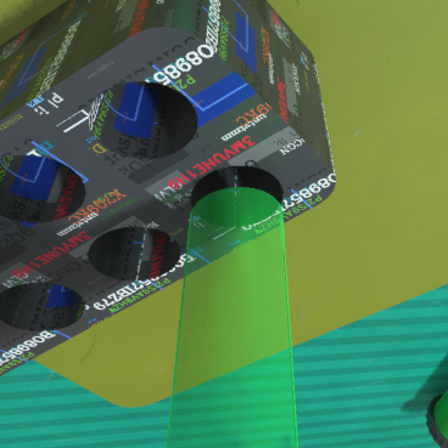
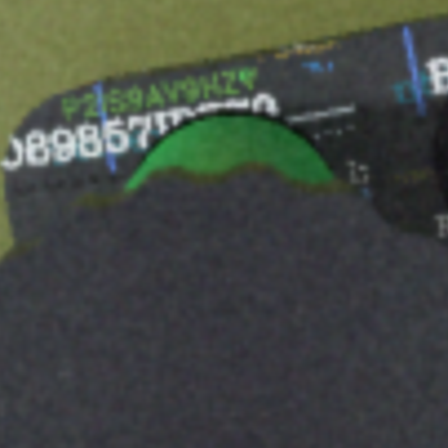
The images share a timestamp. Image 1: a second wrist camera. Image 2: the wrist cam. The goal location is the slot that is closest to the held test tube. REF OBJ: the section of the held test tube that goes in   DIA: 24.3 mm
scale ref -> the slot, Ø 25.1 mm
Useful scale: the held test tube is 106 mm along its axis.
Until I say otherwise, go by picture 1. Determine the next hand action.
It's lined up and straight, so push it straight in.
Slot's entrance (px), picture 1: (237, 197)
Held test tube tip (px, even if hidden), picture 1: (236, 215)
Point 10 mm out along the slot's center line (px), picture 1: (237, 228)
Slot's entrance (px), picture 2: (234, 212)
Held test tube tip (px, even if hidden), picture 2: (233, 220)
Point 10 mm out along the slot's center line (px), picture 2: (234, 222)
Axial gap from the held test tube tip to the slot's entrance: 6.1 mm
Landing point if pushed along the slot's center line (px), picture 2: (234, 213)
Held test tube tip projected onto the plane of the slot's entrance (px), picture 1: (237, 197)
